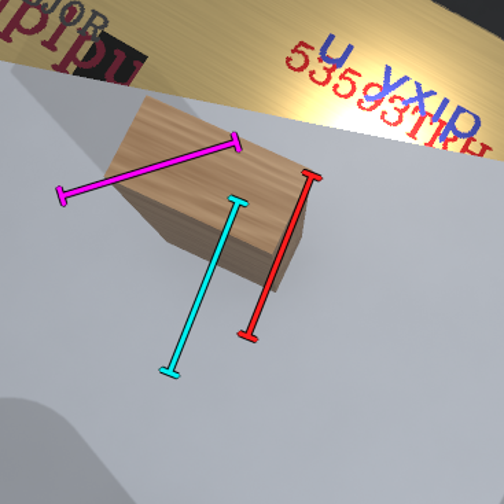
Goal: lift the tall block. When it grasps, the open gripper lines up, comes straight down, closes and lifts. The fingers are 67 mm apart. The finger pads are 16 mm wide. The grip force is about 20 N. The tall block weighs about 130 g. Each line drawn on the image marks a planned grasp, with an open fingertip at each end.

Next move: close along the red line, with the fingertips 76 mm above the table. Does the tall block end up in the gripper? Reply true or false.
true
